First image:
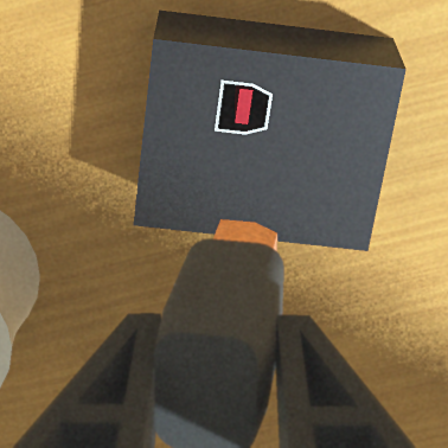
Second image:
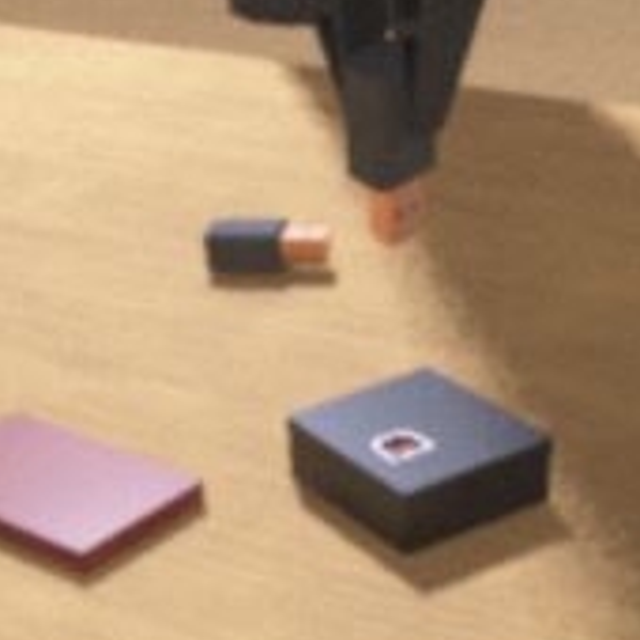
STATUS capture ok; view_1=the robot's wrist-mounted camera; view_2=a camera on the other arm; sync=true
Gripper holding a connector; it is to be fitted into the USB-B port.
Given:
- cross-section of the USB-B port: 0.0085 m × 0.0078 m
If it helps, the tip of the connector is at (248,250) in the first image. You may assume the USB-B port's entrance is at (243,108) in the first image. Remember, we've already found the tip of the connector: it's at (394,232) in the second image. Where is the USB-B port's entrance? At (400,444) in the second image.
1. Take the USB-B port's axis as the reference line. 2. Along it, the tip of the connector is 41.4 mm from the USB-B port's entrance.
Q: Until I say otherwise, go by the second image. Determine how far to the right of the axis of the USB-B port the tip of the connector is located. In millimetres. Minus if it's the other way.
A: -0.1
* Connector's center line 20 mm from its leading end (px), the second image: (390,126)
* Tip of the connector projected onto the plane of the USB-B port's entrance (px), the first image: (244,108)
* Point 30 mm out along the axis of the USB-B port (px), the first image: (246,203)
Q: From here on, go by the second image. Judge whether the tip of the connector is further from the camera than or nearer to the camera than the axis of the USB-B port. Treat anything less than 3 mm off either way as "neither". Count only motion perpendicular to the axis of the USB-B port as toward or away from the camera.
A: neither
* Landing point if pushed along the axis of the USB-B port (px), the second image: (399,444)
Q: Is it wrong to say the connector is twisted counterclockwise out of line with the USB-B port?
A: No
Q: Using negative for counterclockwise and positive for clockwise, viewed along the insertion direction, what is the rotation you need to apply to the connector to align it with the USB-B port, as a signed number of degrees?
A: +7°
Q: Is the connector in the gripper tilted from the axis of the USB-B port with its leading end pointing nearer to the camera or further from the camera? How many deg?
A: 12° further
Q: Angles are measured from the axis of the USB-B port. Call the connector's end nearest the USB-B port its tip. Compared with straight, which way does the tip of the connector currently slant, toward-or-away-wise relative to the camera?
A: Away from the camera
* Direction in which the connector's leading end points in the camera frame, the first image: [0.15, -0.21, 0.97]
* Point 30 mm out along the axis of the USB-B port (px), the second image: (396,294)
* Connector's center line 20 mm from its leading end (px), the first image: (224,331)
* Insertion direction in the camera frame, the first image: [0.00, -0.35, 0.93]
